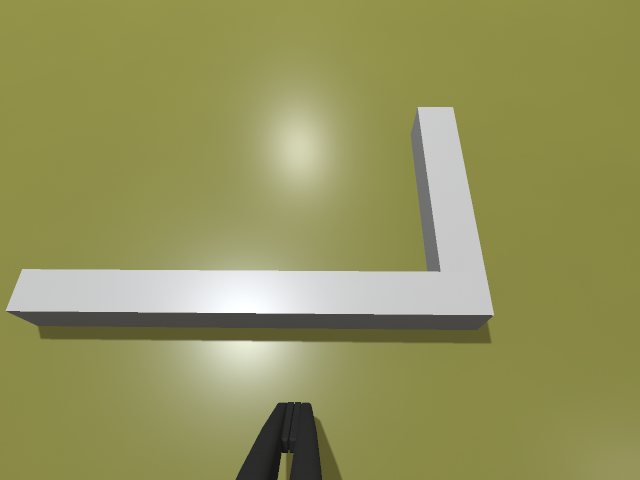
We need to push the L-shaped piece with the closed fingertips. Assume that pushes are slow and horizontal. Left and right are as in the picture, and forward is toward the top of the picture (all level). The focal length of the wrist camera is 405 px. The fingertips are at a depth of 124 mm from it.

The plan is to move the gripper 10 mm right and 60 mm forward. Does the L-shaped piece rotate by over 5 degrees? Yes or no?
No
